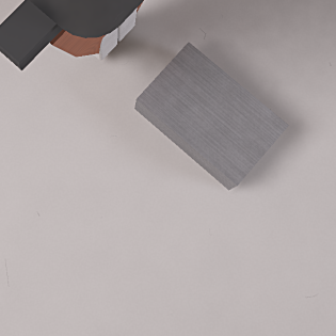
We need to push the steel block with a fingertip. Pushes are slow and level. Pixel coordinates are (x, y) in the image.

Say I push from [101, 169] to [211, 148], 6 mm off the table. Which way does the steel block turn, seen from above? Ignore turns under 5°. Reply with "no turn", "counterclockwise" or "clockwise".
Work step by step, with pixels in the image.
In the image, it goes mostly right.
The center of mass is at [208, 116].
The push's line passes below the center of mass.
Pushing right, below the center of mass, turns it counterclockwise.
Answer: counterclockwise
